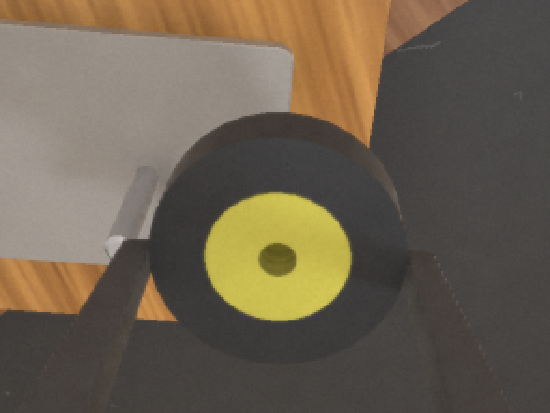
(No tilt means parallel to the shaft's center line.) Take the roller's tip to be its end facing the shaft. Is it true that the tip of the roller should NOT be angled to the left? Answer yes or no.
no
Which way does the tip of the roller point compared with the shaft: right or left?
Right
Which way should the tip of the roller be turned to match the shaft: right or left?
Left
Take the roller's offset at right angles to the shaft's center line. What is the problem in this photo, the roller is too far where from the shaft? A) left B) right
B
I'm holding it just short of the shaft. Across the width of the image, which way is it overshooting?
To the right.
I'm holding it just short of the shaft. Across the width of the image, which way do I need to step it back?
To the left.
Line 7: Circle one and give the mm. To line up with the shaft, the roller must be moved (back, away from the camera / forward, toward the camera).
Back, away from the camera, 19.0 mm
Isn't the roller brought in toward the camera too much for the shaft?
Yes
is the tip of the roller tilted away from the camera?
yes
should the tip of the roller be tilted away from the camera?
no
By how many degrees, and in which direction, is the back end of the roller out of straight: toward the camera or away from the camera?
2.9°, toward the camera
